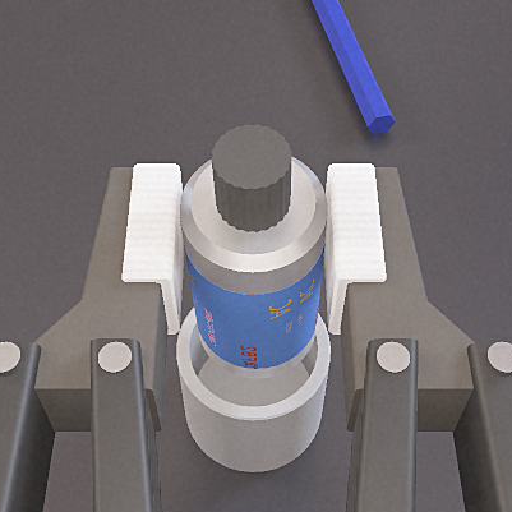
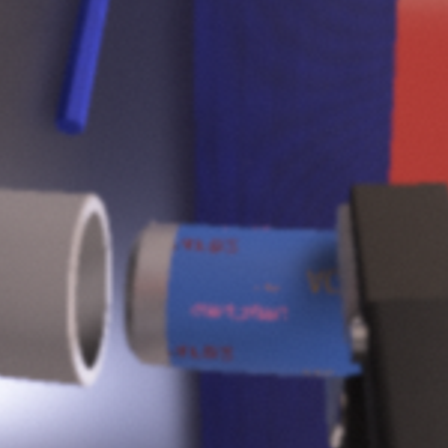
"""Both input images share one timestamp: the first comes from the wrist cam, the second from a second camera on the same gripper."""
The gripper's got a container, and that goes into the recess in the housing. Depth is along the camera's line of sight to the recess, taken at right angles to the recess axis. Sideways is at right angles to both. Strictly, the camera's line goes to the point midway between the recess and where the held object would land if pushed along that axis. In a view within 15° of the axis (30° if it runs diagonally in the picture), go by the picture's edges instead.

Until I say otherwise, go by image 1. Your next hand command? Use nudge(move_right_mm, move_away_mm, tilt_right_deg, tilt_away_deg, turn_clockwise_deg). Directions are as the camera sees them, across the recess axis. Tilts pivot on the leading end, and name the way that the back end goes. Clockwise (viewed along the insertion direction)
nudge(-0.8, -0.7, 1, 3, 0)
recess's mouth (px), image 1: (253, 346)
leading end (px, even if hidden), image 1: (257, 326)
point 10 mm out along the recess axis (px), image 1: (253, 323)
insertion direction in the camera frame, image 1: [0.00, 0.61, 0.79]
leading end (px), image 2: (136, 292)
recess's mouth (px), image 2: (93, 290)
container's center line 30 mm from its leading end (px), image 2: (317, 303)
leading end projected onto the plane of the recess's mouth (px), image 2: (94, 290)
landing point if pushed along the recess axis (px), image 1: (257, 343)

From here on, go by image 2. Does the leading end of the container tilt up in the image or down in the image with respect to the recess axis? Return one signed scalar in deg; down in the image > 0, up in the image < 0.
-2

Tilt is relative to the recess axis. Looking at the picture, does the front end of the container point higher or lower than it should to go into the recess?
higher

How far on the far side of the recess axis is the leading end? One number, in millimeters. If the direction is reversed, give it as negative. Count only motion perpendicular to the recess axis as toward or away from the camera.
1.1

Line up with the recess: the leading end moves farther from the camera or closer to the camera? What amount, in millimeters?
closer, 1.1 mm

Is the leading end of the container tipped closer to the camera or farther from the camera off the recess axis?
farther

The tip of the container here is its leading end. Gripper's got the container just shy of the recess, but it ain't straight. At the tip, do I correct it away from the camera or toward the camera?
Toward
